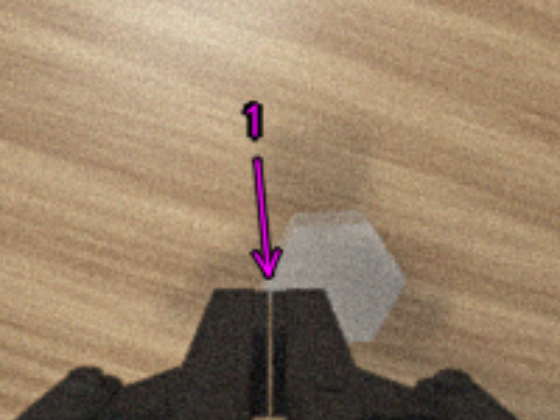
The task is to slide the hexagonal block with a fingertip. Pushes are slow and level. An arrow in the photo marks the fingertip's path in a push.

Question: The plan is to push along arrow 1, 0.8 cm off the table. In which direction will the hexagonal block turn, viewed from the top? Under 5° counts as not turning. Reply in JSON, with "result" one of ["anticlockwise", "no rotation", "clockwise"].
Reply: {"result": "anticlockwise"}
